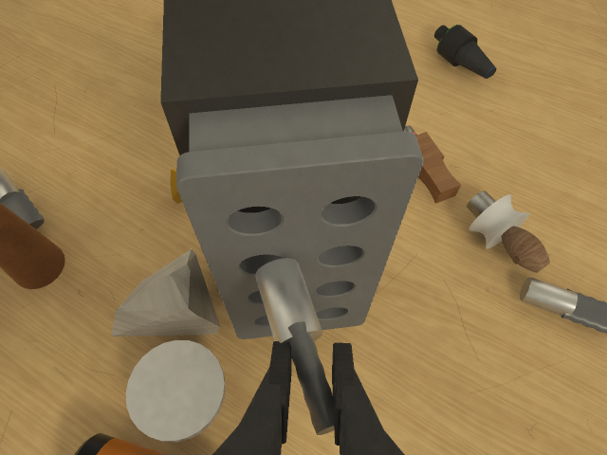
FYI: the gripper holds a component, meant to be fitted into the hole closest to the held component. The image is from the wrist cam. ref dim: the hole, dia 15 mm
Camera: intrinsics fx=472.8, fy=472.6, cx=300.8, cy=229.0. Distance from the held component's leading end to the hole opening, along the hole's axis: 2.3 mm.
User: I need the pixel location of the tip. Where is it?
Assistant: [276, 268]

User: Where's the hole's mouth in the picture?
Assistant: [262, 265]

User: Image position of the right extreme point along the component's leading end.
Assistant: [296, 263]

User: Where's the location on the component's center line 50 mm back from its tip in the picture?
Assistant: [328, 426]

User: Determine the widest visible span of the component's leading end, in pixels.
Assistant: 43 px

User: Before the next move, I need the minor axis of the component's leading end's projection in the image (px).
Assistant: 17 px

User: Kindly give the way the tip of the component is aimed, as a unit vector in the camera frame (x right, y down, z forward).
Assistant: [-0.31, -0.83, 0.46]

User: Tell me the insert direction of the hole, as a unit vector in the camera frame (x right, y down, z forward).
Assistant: [-0.12, -0.87, 0.49]

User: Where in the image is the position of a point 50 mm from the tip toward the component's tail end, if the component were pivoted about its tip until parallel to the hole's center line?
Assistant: [293, 434]

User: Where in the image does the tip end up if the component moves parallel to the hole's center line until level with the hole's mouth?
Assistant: [275, 262]

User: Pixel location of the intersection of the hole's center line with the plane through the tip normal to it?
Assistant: [263, 272]

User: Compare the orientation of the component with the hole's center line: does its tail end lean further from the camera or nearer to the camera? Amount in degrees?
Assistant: 0°
